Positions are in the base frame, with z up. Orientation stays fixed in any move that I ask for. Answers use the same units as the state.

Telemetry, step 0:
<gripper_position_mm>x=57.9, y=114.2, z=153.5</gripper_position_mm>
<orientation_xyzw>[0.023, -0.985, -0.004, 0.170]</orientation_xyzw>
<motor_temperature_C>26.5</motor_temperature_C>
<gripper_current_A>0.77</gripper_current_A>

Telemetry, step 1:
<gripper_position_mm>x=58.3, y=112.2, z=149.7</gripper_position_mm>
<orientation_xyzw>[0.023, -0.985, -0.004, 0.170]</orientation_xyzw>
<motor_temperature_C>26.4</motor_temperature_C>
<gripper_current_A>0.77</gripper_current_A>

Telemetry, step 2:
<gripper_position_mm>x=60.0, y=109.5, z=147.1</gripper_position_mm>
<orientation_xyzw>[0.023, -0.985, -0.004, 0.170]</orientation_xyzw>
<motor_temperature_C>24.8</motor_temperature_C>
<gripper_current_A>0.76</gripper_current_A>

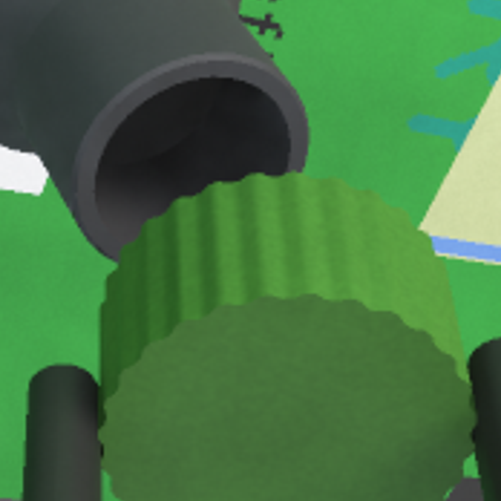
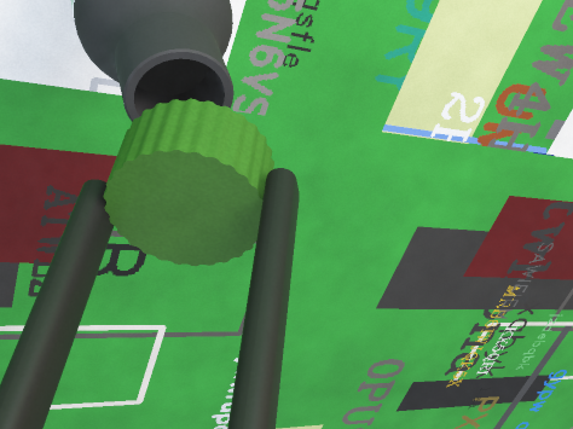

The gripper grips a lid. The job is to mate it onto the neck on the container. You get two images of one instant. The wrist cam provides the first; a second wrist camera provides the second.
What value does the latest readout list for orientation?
[0.023, -0.985, -0.004, 0.170]

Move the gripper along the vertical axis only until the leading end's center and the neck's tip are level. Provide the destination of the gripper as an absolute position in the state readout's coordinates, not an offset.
x=60.0, y=109.5, z=126.9
